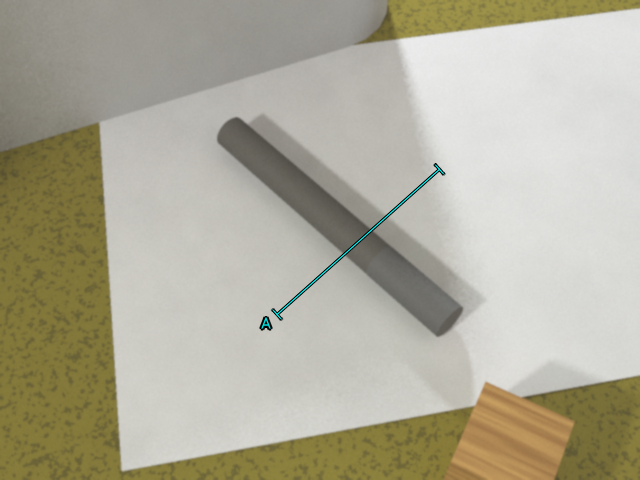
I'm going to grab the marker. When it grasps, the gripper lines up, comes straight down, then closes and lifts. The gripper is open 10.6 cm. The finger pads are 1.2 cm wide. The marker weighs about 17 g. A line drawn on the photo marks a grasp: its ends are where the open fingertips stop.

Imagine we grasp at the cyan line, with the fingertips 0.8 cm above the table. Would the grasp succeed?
Yes
